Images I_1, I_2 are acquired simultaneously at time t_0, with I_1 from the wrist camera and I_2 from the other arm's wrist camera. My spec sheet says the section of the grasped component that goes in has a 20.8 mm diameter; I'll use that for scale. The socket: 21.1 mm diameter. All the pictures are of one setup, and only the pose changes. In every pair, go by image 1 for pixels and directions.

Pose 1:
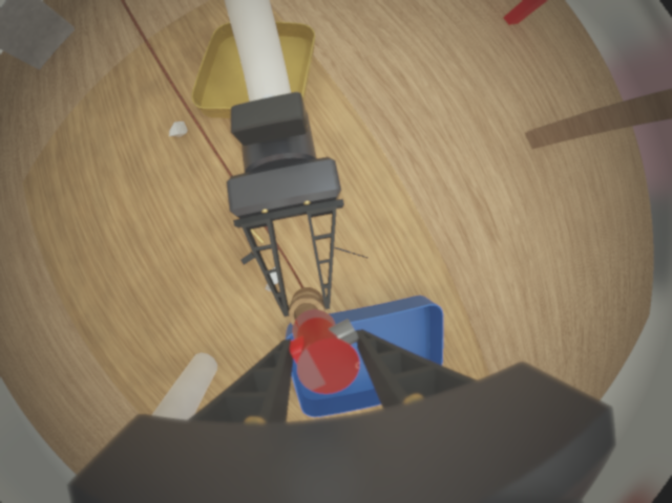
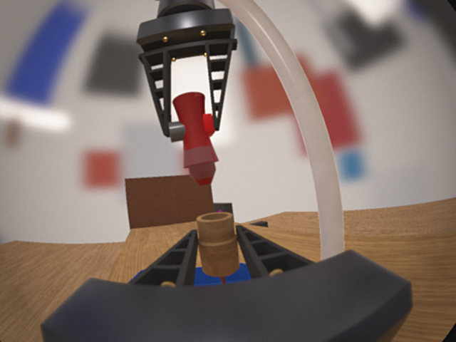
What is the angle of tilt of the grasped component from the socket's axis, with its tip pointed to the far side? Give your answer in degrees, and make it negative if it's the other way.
0.8
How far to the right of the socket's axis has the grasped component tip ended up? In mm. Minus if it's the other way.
4
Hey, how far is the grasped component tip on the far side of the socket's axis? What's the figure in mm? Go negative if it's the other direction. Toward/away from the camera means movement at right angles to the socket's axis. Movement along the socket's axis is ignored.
-1
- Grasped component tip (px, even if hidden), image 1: (311, 323)

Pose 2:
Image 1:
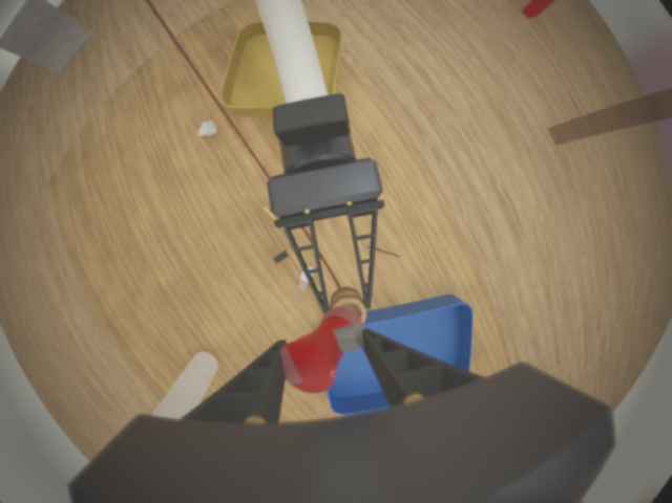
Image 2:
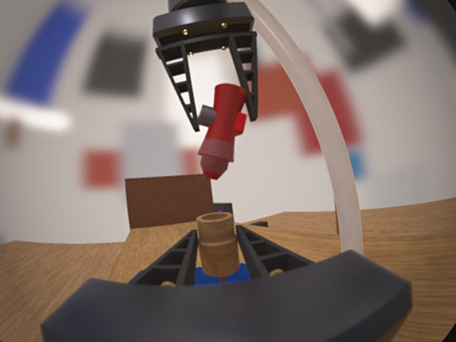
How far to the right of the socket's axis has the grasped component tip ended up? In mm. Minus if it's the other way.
0
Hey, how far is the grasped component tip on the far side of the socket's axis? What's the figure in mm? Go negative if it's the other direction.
-5
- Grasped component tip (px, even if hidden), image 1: (348, 319)
